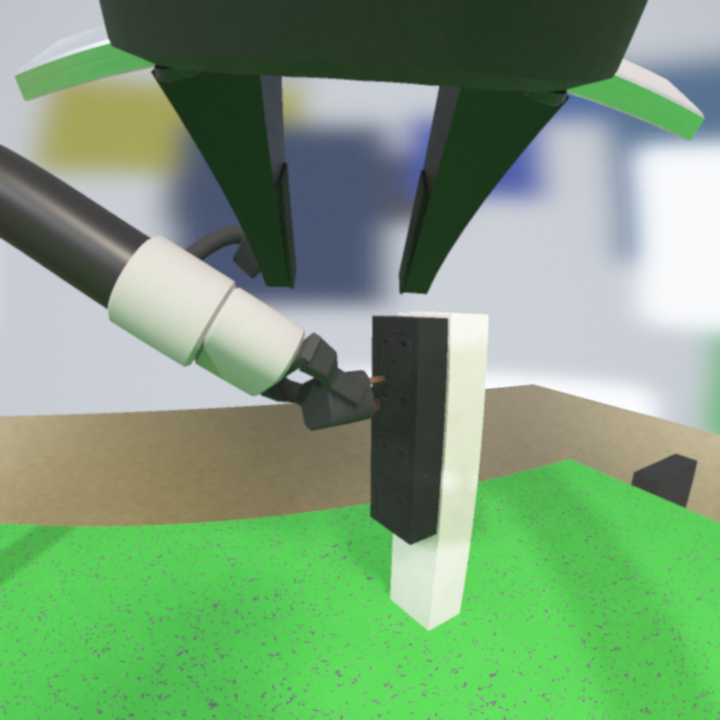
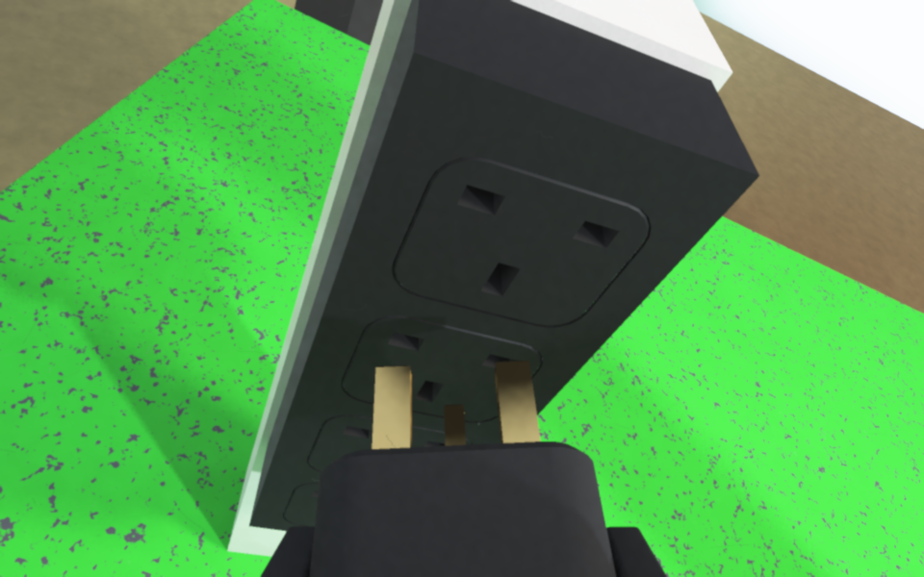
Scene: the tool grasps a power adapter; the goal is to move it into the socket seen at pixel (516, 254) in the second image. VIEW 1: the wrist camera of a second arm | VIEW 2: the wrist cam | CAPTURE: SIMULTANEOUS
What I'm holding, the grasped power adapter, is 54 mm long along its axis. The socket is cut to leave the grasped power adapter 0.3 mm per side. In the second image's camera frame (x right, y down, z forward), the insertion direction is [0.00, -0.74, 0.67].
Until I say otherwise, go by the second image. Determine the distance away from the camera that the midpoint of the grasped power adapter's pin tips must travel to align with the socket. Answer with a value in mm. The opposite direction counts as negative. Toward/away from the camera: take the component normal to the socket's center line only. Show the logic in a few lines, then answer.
The second image: tip at (453, 394), socket at (516, 254)
The first image: tip at (376, 394), socket at (393, 356)
Let g be the gap along the axis, d the offset away from the second image's camera, and s the offset to the right in the second image
s ≈ -12.8 mm
In the second image it looks 26.7 mm out along the axis: 0.71 g + 0.7 d + 0.05 s = 26.7
In the first image it looks 27.6 mm across the axis (down is positive): 0.97 d - 0.26 s = 27.6
Solving: g = 13.8 mm, d = 25.0 mm
Final answer: -25.0
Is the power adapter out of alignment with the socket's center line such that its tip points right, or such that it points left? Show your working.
Tip at (453, 394)
30 mm back along its center line: (460, 549)
If it were straight, that would be at (451, 548)
The difference has a component of 8.6 px right
At about 5.97 px/mm, that's 8.6 / 5.97 = 1.4 mm
Its rear end leans asin(1.4 / 30) = 3° that way, so its tip points left
Final answer: left
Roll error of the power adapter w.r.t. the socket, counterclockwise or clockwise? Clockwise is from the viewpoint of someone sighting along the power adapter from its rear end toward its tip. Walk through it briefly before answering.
Across its tip, its midline runs from (382, 397) to (524, 391)
Matched to the socket, that would run from (384, 383) to (517, 404)
So it's rolled about 21° counterclockwise
Final answer: counterclockwise
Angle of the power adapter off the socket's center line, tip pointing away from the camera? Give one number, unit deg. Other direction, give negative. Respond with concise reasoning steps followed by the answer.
If it were straight, the power adapter would be seen about 58° from end-on
It's seen about 59° from end-on
Its rear end leans 59 - 58 = 1° farther from the camera, so its tip points closer to the camera
Final answer: -1
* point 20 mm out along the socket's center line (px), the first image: (371, 358)
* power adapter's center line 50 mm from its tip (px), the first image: (319, 403)
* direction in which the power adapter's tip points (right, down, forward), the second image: [-0.05, -0.76, 0.65]
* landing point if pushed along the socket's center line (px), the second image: (454, 338)
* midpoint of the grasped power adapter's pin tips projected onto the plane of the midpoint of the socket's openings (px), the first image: (391, 392)
